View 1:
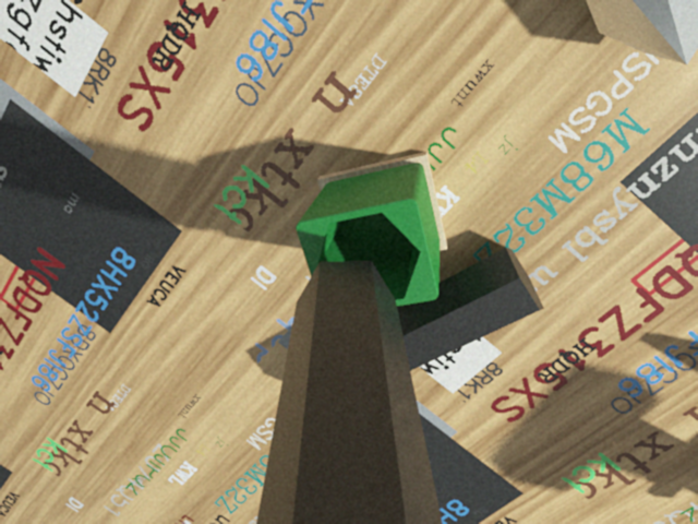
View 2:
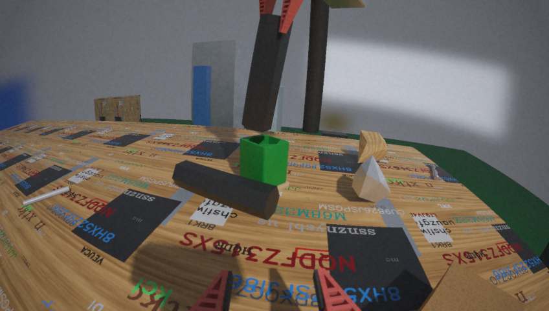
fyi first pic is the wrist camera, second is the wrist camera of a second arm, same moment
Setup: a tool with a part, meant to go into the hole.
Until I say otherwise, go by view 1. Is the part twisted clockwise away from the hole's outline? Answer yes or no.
Yes
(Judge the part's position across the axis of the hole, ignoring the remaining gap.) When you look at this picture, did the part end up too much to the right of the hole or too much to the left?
left
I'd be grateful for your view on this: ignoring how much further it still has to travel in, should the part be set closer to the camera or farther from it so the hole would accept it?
closer
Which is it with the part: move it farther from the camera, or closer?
Move it closer to the camera, 9 mm.
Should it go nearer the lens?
Yes
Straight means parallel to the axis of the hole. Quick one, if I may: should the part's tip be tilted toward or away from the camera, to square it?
Toward
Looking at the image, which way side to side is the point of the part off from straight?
Left
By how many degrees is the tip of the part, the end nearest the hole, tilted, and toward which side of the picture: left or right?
9° to the left
